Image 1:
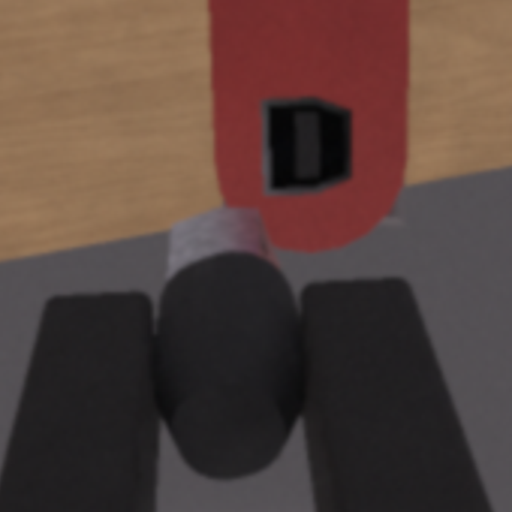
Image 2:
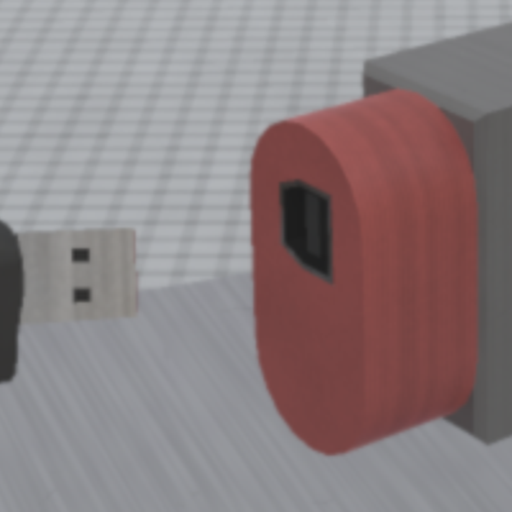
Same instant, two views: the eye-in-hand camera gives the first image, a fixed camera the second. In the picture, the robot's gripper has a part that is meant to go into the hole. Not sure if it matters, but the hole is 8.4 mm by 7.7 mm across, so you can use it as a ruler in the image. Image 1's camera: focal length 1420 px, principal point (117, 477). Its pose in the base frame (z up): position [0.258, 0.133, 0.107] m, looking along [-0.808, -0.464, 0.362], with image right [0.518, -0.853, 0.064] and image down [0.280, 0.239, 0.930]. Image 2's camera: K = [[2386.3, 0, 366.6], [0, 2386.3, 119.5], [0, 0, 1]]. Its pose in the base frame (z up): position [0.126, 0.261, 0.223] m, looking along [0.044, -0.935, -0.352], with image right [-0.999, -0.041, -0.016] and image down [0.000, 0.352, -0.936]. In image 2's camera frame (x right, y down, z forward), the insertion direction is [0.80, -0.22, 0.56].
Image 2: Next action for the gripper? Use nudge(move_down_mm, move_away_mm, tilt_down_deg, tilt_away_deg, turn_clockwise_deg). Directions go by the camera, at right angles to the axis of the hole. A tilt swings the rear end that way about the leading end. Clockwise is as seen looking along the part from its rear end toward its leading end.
nudge(1.2, 7.8, 12, 2, 18)
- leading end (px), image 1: (228, 249)
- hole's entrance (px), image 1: (307, 146)
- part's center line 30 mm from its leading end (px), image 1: (228, 431)
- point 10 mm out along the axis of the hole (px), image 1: (305, 162)
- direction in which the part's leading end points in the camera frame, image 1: [0.06, -0.55, 0.83]
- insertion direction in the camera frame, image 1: [0.14, -0.37, 0.92]
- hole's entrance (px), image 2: (306, 226)
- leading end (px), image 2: (117, 271)
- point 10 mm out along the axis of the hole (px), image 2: (222, 252)
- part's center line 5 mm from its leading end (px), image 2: (69, 273)
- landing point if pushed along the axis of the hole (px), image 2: (343, 203)
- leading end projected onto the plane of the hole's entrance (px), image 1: (244, 194)
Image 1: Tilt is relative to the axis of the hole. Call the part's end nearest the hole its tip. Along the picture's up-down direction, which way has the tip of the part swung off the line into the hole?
Upward
